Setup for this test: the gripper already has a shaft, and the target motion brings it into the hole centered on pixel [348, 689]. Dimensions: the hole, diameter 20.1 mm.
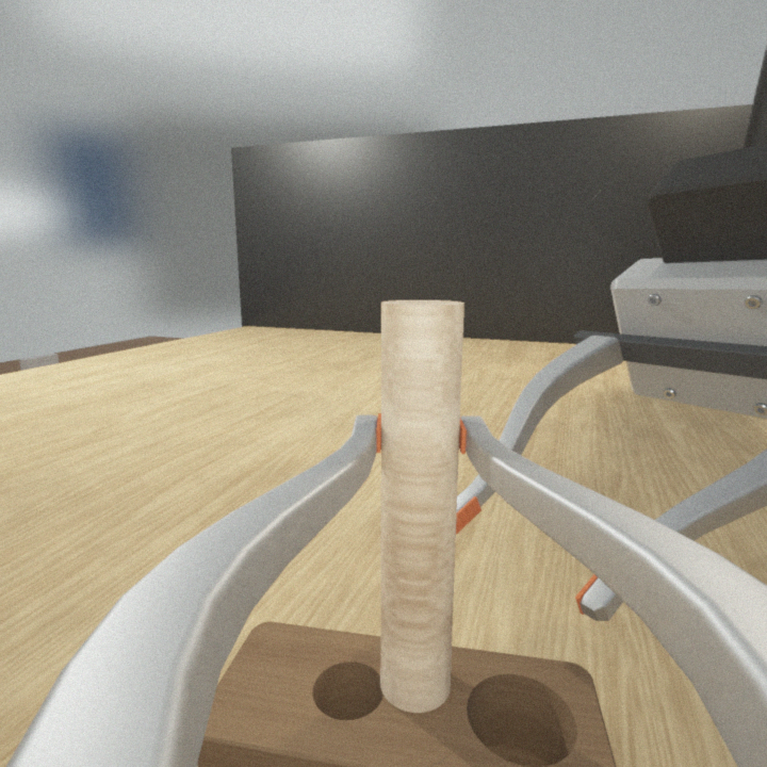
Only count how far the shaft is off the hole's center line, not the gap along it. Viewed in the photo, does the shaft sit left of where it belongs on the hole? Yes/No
No
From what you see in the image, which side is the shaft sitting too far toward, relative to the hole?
The right
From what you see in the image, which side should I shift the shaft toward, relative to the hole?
The left
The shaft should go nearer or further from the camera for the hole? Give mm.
Nearer, 1.8 mm.
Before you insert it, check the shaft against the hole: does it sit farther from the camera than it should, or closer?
Farther
